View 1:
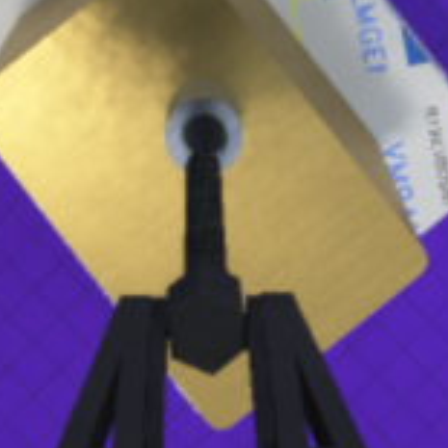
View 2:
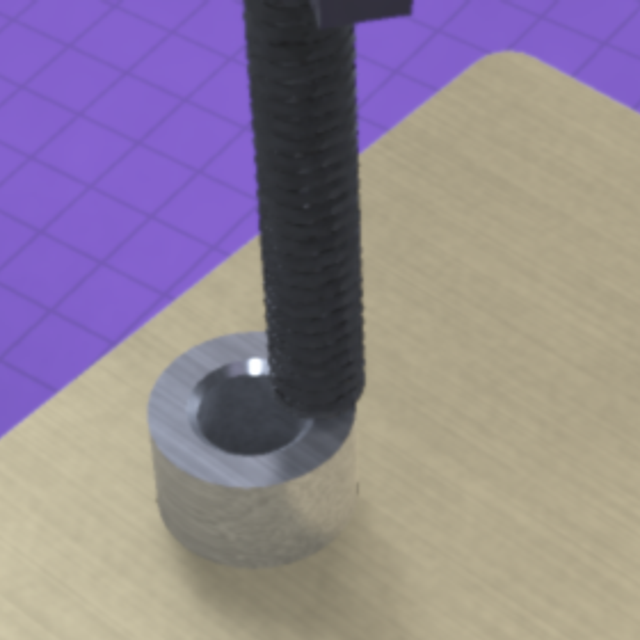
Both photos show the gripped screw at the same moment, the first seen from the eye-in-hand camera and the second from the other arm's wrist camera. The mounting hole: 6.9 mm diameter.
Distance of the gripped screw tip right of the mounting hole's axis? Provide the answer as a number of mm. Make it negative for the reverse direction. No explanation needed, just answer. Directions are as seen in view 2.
+4

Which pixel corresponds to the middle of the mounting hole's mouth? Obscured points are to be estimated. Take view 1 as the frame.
(204, 137)

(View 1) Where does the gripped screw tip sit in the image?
(203, 165)

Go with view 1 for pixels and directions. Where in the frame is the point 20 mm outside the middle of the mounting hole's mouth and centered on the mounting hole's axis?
(205, 199)

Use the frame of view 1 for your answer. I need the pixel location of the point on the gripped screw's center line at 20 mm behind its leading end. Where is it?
(204, 231)

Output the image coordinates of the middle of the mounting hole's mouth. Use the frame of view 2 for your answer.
(251, 407)

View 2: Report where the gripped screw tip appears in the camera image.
(317, 387)

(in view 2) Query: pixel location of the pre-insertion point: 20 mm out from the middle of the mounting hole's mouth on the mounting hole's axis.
(234, 161)

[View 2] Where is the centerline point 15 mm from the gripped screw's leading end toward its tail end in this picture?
(308, 206)

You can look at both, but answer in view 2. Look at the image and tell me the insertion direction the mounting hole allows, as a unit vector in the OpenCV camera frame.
[0.05, 0.59, 0.80]

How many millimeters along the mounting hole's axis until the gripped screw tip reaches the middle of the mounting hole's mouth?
1 mm

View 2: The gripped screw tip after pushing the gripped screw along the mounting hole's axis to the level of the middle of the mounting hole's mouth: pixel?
(318, 399)

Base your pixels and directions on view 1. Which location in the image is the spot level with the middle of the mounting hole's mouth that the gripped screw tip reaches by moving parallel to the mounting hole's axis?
(203, 162)

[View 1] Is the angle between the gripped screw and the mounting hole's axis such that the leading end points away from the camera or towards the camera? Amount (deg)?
1° away
